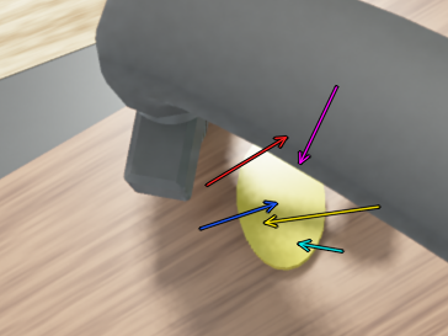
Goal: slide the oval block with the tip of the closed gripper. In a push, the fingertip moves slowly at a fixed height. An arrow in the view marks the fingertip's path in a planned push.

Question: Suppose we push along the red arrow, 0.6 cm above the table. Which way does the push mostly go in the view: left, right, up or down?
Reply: right

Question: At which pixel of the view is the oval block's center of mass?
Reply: [281, 202]

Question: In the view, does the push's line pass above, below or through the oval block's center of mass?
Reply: Above it

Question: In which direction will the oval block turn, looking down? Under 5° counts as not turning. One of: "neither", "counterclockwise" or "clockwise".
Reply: clockwise
